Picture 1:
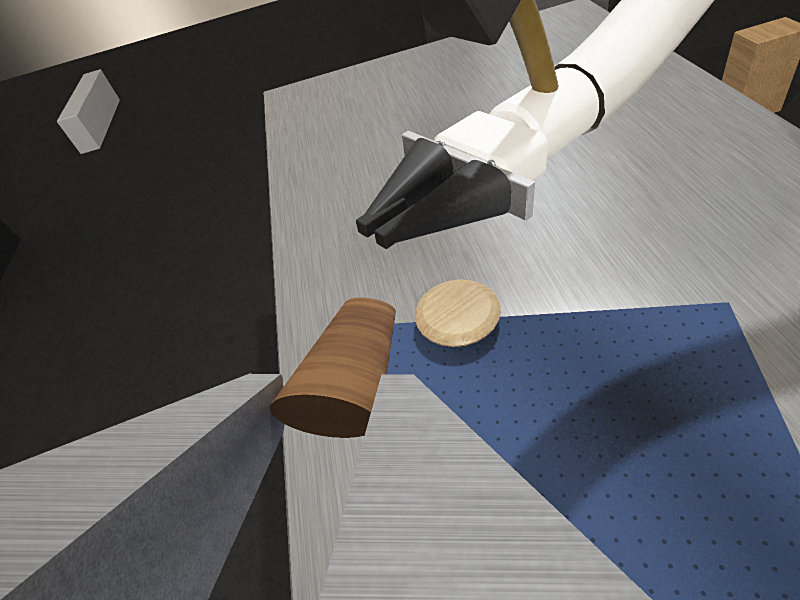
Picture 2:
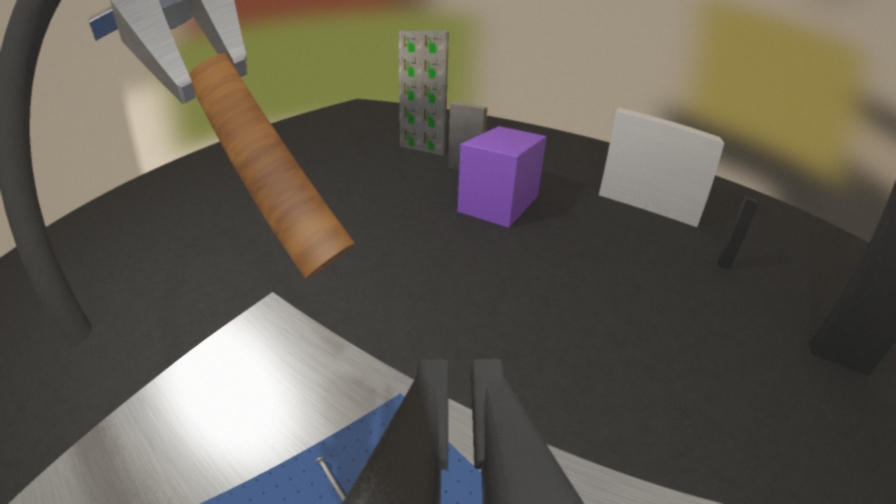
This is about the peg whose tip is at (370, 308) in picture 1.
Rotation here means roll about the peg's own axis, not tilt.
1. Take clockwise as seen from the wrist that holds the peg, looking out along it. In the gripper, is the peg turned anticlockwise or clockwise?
clockwise
